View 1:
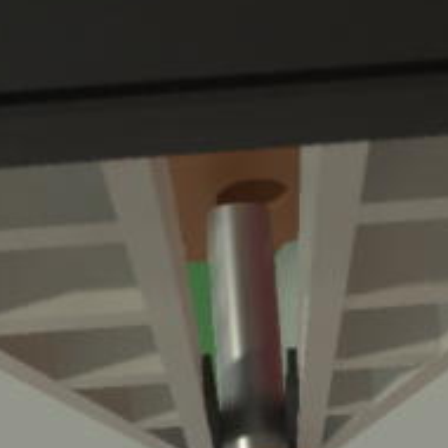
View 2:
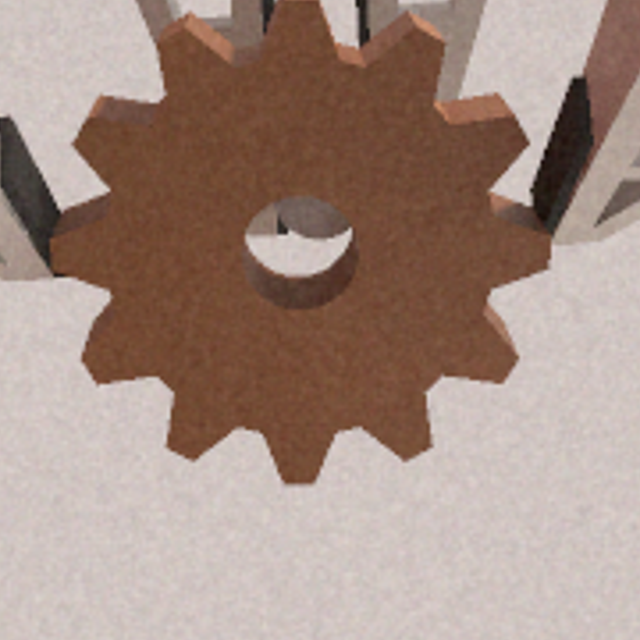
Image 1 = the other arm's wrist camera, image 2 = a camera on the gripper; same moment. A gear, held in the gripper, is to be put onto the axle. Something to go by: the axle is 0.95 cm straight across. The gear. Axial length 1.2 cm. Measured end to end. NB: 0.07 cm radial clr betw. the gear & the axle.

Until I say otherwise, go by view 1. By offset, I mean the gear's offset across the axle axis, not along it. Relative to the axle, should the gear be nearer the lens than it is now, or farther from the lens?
Nearer
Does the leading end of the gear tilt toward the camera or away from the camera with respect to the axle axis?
toward
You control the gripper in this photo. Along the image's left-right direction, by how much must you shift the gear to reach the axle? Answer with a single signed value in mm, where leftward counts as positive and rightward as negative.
+2 mm
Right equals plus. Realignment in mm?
-2 mm
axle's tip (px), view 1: [238, 214]
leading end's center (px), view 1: [252, 196]
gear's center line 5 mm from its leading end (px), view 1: [248, 165]
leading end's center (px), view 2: [297, 223]
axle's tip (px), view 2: [319, 192]
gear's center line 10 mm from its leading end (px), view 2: [299, 249]
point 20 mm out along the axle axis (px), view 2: [314, 216]
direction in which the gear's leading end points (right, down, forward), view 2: [0.02, -0.33, 0.95]
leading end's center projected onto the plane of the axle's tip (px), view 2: [299, 219]
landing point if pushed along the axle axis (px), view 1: [254, 218]
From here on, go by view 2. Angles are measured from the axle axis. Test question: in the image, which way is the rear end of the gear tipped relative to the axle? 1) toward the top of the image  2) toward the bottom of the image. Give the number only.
2
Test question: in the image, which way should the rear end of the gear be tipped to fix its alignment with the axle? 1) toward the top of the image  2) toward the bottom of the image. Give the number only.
1
